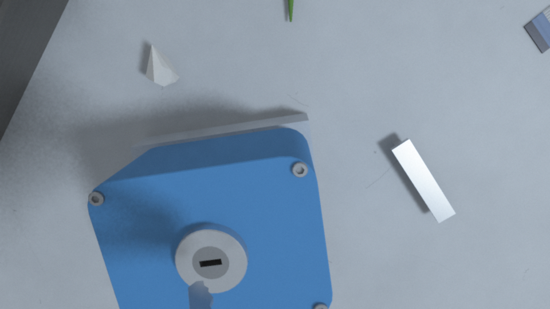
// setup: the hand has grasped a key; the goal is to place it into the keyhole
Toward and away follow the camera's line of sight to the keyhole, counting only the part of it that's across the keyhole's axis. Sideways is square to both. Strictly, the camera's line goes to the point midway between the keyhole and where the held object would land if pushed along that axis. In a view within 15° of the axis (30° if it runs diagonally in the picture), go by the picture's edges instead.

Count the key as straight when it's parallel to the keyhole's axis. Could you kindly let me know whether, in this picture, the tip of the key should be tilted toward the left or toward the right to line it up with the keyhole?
The tip should be tilted toward the right.

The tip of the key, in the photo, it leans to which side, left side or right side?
left

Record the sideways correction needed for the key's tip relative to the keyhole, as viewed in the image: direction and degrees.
Right, 15°

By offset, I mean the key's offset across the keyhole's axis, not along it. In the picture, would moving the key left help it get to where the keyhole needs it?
No

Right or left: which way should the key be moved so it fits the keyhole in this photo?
right

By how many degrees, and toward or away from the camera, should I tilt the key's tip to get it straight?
10 degrees, toward the camera.

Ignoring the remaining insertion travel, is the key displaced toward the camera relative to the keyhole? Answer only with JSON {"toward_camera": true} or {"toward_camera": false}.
{"toward_camera": true}

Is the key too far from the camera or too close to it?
Too close to the camera, by 1 mm.

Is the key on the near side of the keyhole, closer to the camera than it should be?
Yes

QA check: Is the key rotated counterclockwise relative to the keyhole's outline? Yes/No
No
